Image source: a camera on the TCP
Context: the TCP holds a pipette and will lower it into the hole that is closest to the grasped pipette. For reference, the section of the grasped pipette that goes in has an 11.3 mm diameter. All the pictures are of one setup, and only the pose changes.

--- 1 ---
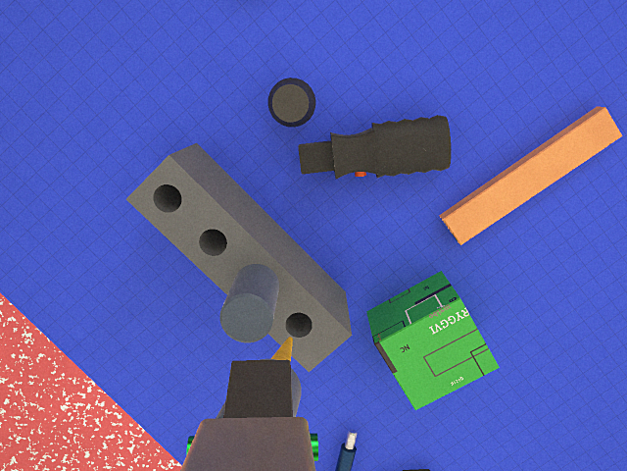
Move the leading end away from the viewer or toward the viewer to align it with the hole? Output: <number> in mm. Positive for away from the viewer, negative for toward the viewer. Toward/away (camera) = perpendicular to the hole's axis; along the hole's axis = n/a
4.6

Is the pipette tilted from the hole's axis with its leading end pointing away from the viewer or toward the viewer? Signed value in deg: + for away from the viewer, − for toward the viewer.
8

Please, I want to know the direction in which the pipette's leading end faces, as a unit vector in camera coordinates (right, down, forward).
[0.08, -0.12, 0.99]

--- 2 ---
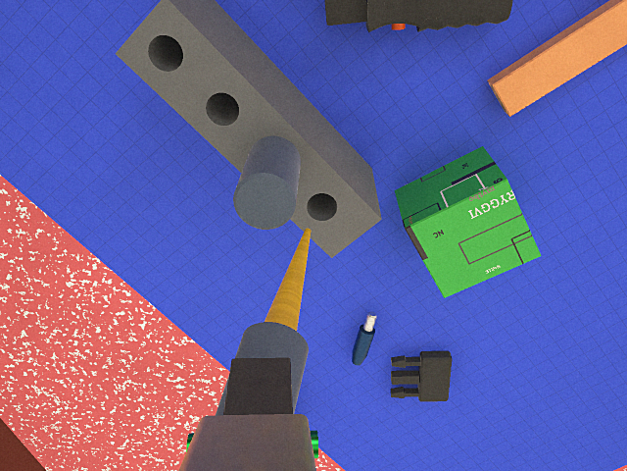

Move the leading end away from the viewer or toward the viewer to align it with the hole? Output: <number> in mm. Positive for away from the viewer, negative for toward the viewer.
-0.2

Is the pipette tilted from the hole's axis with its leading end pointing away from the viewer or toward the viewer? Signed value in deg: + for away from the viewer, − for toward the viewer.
-14

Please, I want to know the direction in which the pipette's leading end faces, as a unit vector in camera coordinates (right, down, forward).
[0.18, -0.67, 0.72]

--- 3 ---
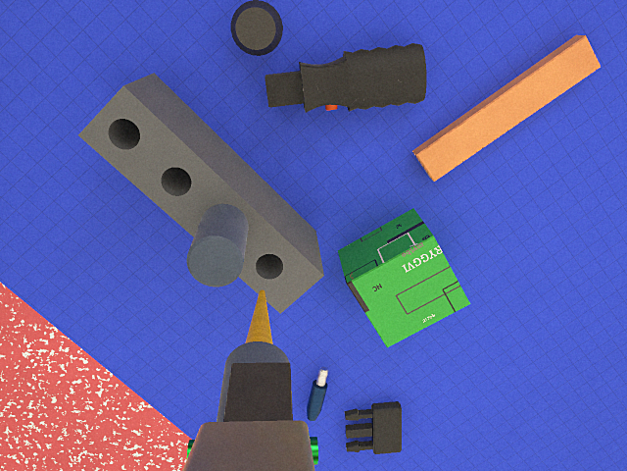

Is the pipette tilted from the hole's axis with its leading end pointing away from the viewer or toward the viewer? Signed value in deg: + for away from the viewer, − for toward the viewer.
0

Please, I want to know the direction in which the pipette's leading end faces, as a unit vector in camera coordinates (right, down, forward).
[-0.06, -0.37, 0.93]

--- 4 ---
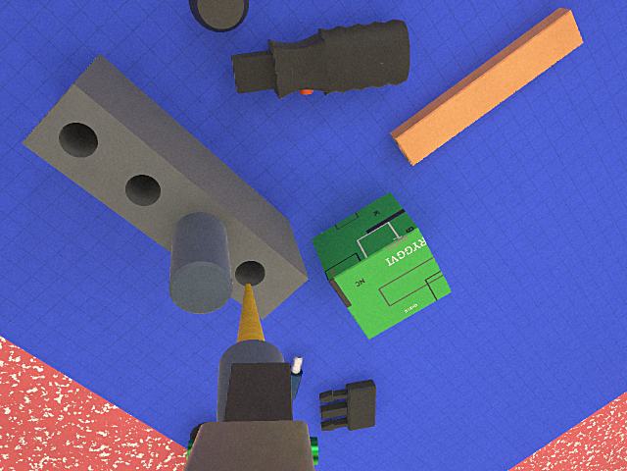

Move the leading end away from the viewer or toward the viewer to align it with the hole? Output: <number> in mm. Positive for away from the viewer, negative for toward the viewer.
-0.8

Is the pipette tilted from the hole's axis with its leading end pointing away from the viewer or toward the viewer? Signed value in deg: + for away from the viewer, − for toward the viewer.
5

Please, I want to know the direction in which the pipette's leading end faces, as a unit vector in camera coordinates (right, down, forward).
[-0.13, -0.40, 0.91]

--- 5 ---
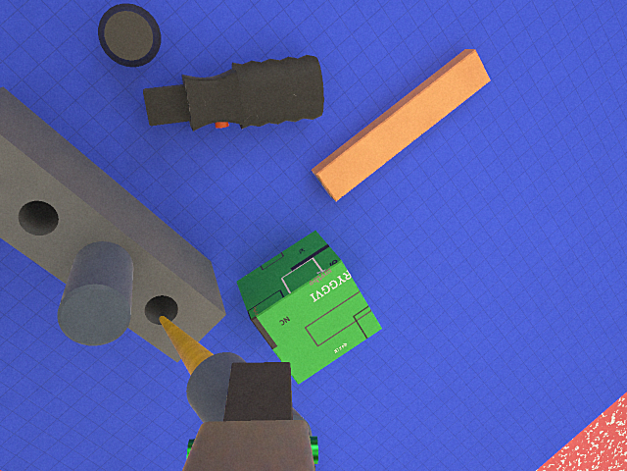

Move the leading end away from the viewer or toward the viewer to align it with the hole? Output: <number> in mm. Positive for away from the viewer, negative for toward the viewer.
-2.8

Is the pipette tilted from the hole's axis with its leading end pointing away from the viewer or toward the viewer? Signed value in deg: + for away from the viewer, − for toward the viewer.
3

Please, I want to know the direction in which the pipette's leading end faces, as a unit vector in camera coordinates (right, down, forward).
[-0.55, -0.26, 0.79]
